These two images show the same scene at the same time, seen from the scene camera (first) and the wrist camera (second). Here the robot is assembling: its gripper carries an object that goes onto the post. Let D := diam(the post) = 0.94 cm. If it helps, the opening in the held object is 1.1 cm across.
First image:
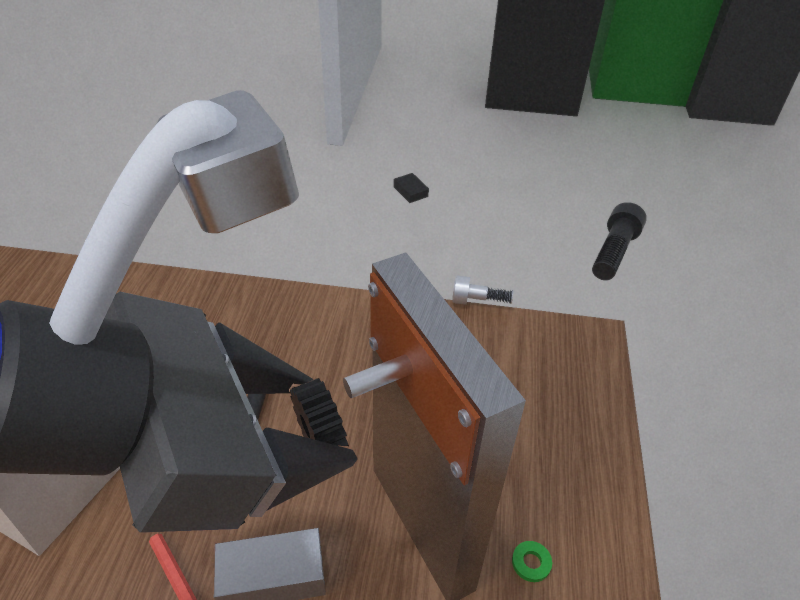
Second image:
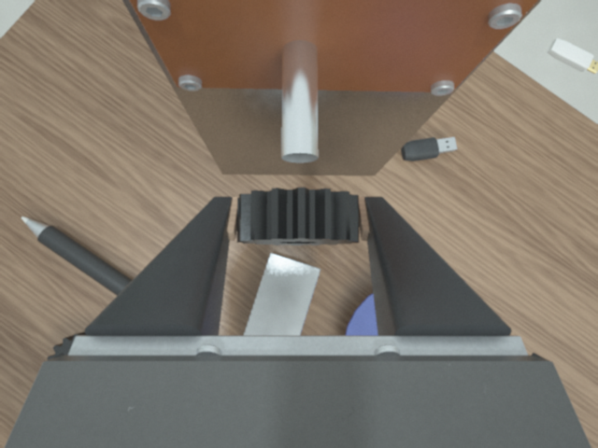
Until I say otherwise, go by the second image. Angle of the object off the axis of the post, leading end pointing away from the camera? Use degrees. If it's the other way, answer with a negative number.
-1
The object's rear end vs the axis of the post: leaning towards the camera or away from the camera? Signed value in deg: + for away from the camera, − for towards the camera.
1
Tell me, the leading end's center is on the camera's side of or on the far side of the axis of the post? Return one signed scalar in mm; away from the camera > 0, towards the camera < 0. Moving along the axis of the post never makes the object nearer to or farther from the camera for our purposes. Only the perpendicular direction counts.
14
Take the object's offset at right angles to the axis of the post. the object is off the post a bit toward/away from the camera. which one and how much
away, 14 mm
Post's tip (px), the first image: (347, 388)
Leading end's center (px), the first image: (332, 414)
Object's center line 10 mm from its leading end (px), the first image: (311, 423)
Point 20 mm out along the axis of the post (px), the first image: (304, 405)
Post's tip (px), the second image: (299, 158)
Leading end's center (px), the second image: (298, 198)
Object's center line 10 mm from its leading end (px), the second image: (298, 232)
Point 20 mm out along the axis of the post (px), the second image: (299, 234)
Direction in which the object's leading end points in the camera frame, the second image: [0.00, -1.00, 0.10]
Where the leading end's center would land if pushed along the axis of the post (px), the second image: (298, 171)
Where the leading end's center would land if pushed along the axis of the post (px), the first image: (348, 408)
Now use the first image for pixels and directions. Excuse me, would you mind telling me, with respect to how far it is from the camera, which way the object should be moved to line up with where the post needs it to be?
Nearer the camera
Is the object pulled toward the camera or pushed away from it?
pushed
